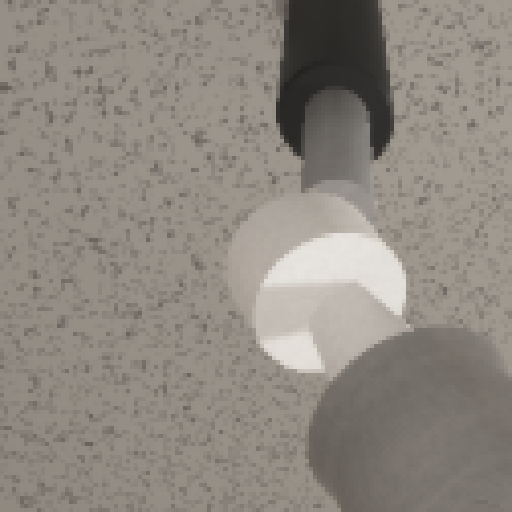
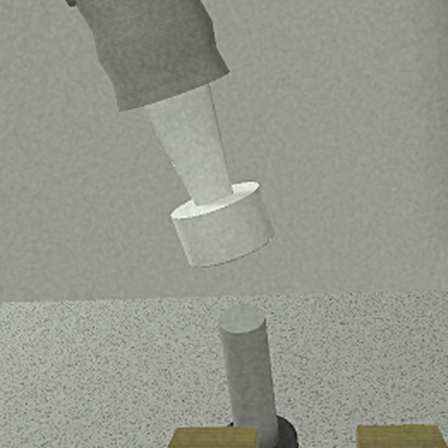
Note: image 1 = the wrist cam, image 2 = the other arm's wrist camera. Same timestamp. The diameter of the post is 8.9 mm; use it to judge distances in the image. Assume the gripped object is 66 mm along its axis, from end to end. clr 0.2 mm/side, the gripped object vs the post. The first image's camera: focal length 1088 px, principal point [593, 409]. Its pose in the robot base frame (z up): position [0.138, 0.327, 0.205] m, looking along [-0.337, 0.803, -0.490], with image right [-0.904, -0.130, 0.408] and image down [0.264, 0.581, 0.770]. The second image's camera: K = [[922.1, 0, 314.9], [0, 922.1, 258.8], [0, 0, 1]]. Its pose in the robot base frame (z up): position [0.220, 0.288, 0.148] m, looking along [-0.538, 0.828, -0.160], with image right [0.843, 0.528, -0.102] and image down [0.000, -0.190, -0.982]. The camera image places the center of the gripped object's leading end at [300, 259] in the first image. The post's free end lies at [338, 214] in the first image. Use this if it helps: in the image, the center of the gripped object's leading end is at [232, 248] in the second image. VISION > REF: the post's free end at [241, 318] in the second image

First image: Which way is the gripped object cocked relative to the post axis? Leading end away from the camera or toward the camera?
Toward
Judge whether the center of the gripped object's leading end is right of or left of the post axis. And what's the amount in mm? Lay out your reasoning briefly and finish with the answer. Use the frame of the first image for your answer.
Leading end at [300, 259], post at [338, 214]
Gap along the axis ≈ 19.0 mm
Pushed straight on, it lands at [303, 182]
Its miss has a component of 34.6 px left
Scale that way ≈ 8.74 px/mm
Offset = 34.6 / 8.74 = 4.0 mm
Answer: 4.0 mm left
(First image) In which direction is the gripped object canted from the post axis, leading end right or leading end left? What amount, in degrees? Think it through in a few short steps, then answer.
Leading end at [300, 259]
30 mm back along its center line: [423, 433]
If it were straight, that would be at [293, 433]
The difference has a component of 130.7 px right
At about 12.29 px/mm, that's 130.7 / 12.29 = 10.6 mm
Its rear end leans asin(10.6 / 30) = 21° that way, so its leading end points left
Answer: 21 deg left
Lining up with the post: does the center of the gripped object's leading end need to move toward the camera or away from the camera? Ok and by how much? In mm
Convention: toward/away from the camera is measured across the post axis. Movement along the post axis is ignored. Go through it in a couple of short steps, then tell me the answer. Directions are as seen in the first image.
The first image: leading end at [300, 259], post at [338, 214]
The second image: leading end at [232, 248], post at [241, 318]
Let g be the gap along the axis, d the offset away from the first image's camera, and s the offset to the right in the first image
s ≈ -4.0 mm
In the first image it looks 4.6 mm out along the axis: 0.43 g + 0.9 d + 0.03 s = 4.6
In the second image it looks 12.0 mm out along the axis: 0.8 g + 0.42 d + 0.43 s = 12.0
Solving: g = 19.2 mm, d = -3.9 mm
Answer: 3.9 mm away
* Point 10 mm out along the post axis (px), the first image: [338, 253]
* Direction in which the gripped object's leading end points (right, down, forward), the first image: [-0.52, -0.58, 0.63]
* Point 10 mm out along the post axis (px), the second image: [235, 274]
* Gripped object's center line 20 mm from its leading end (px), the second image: [191, 138]
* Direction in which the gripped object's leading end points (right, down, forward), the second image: [0.31, 0.90, 0.30]
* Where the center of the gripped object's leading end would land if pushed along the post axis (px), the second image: [244, 335]
